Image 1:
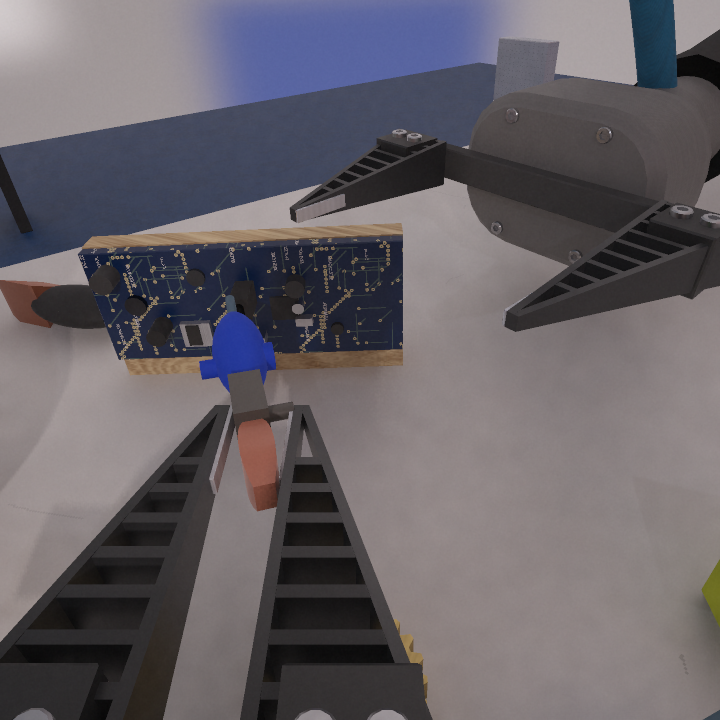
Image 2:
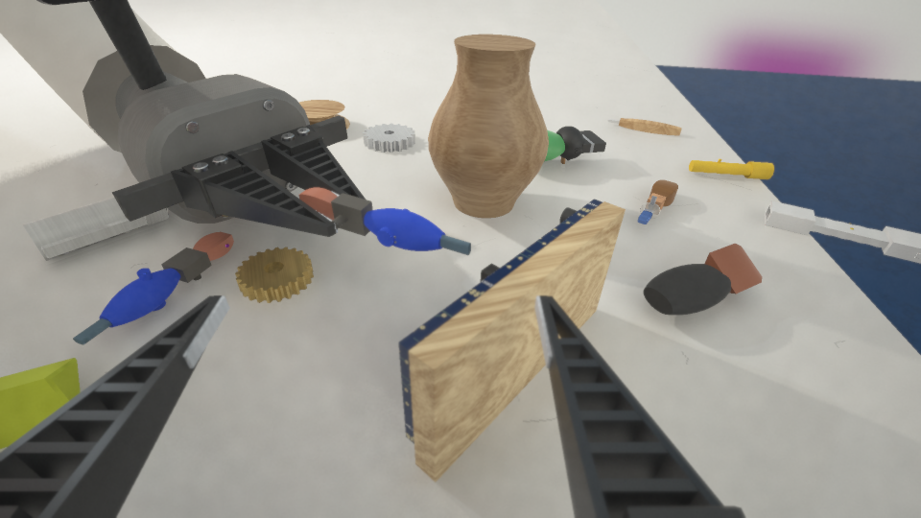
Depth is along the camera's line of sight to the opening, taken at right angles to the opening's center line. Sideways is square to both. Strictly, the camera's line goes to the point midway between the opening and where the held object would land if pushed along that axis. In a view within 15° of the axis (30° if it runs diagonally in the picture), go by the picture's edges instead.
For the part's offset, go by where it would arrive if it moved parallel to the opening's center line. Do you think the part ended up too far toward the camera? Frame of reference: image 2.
Yes
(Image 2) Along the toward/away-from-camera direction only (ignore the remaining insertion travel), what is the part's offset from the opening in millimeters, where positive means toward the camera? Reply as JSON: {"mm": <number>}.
{"mm": 5.3}
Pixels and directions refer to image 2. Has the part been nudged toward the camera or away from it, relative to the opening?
Toward it
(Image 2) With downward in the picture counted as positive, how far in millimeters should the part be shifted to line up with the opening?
+5.5 mm
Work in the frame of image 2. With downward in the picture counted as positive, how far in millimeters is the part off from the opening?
-5.5 mm
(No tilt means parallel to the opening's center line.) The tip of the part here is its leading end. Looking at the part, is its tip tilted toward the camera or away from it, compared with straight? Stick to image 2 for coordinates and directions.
away
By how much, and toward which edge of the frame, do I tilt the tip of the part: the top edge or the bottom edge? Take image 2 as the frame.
11° toward the bottom edge
